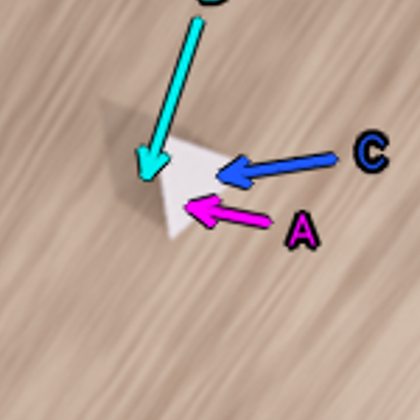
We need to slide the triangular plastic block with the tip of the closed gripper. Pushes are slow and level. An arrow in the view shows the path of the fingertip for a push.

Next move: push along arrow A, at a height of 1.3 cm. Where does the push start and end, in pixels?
From (266, 222) to (191, 207)

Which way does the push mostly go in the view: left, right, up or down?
left

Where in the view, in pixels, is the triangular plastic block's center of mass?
(190, 180)

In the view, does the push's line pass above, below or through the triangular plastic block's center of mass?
Below it

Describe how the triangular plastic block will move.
It slides, and turns clockwise by about 30° (seen from above).
